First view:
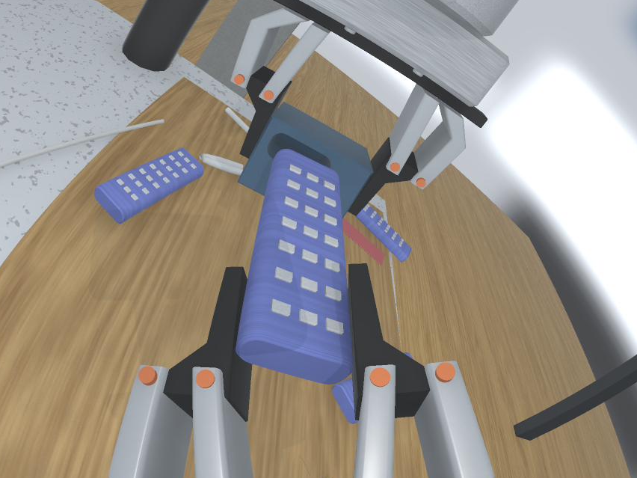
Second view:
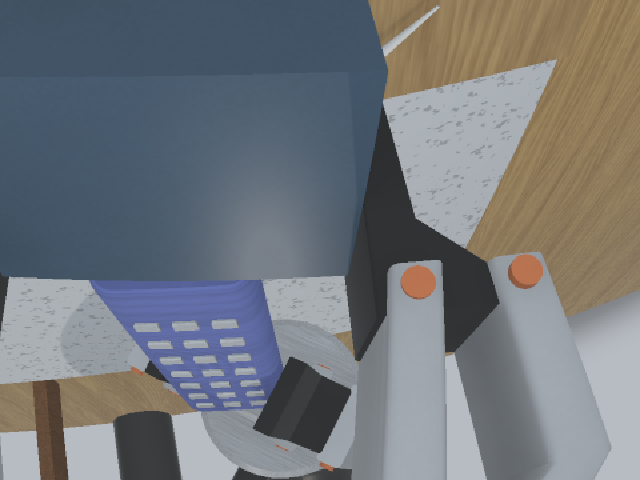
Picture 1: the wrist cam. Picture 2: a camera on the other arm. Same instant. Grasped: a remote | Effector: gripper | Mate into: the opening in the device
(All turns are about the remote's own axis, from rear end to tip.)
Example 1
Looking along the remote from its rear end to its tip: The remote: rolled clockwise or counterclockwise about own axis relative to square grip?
clockwise
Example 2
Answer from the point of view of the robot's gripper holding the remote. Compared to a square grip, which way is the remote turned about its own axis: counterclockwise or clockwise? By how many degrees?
clockwise, 31°
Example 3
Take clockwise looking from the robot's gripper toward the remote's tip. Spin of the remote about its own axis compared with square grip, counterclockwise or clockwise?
clockwise
